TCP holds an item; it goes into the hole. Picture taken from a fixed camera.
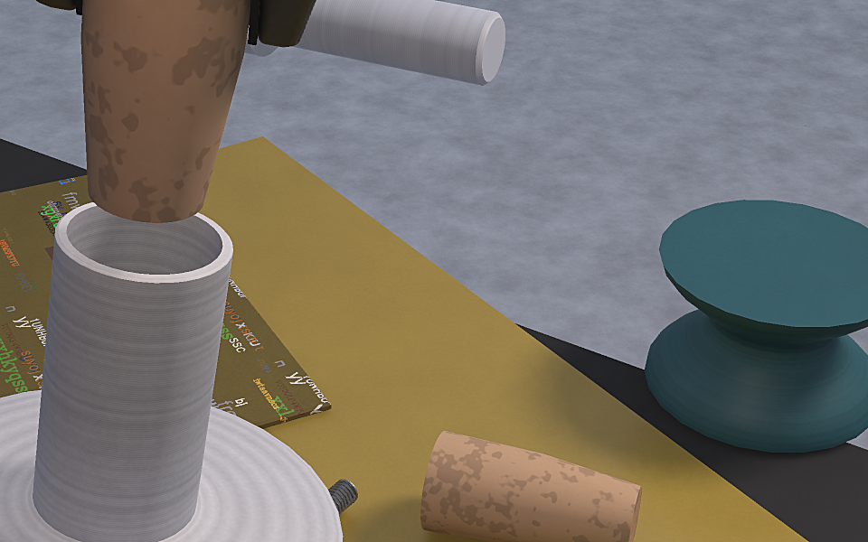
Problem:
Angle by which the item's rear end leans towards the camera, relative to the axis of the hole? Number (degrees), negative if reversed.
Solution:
2
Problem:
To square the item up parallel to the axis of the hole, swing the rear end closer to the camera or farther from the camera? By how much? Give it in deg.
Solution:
farther, 2°
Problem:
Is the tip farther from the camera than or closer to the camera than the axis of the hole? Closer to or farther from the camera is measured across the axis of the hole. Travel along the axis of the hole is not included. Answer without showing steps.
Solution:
closer
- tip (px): [146, 194]
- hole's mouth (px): [145, 236]
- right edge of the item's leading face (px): [204, 201]
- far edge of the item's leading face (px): [149, 169]
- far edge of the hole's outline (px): [149, 203]
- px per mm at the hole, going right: 7.4
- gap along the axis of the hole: 8 mm
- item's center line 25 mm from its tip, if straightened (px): [166, 17]
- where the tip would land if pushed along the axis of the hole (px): [140, 249]
